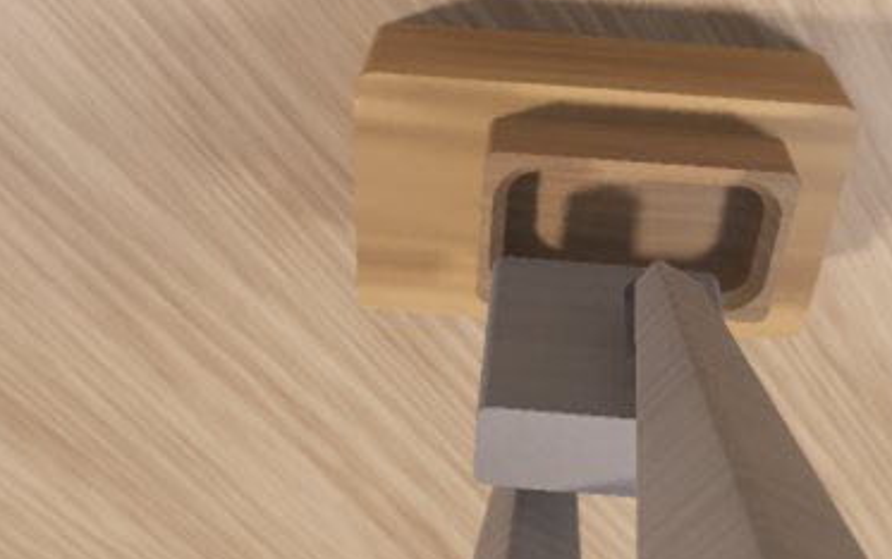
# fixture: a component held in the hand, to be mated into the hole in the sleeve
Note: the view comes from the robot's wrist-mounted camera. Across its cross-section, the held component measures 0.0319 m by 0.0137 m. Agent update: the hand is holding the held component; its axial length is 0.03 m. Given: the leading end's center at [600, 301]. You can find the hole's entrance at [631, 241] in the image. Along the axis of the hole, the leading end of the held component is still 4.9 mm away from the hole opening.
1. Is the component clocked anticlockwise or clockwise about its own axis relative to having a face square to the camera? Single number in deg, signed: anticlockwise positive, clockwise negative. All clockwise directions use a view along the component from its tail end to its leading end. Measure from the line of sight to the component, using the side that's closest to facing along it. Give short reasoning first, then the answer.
Across its leading end, its midline runs from [490, 292] to [711, 310]
Square to the camera, that would run from [490, 304] to [712, 298]
So it's rolled about 8° clockwise
Answer: -8
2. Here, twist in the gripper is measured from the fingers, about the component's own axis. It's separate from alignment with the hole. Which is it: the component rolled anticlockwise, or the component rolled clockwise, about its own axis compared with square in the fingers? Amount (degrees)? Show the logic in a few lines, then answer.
Across its leading end, its midline runs from [490, 292] to [711, 310]
Square in the fingers, that would run from [507, 250] to [688, 350]
So it's rolled about 29° anticlockwise
Answer: 29° anticlockwise
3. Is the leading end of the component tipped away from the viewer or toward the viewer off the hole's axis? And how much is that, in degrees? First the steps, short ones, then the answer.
If it were straight, the component would be seen about 36° from end-on
It's seen about 39° from end-on
Its tail end leans 39 - 36 = 3° away from the viewer, so its leading end points toward the viewer
Answer: 3° toward
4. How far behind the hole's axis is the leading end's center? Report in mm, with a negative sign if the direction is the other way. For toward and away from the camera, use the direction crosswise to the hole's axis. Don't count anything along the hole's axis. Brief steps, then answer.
Leading end at [600, 301], hole at [631, 241]
Gap along the axis ≈ 4.9 mm
Pushed straight in, it lands at [599, 282]
Its miss has a component of 37.7 px away from the viewer
Scale that way ≈ 5.66 px/mm
Offset = 37.7 / 5.66 = 6.7 mm
Answer: 6.7
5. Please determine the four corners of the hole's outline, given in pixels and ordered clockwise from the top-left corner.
[508, 175], [772, 195], [747, 303], [500, 284]
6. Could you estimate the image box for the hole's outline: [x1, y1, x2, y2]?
[500, 175, 772, 303]
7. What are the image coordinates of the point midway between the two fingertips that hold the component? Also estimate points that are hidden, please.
[602, 346]
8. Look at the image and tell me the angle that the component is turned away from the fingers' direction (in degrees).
0
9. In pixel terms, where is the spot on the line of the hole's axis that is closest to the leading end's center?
[634, 260]
